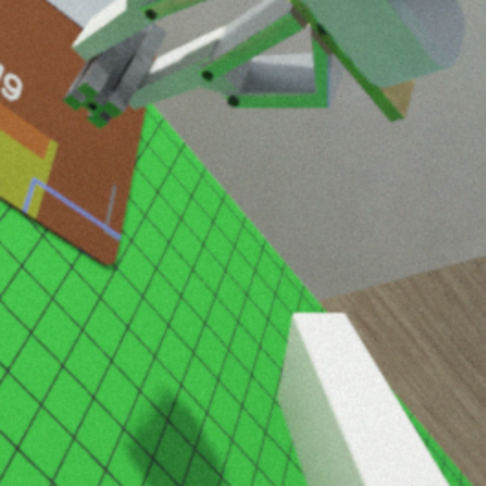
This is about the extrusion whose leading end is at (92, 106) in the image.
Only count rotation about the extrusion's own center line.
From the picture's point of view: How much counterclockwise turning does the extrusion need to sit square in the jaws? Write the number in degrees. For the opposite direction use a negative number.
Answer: -9

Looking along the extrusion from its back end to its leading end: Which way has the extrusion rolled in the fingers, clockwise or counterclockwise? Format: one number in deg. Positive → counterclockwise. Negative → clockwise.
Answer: -9

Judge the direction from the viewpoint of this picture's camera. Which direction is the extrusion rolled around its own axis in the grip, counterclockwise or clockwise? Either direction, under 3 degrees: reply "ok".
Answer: Counterclockwise
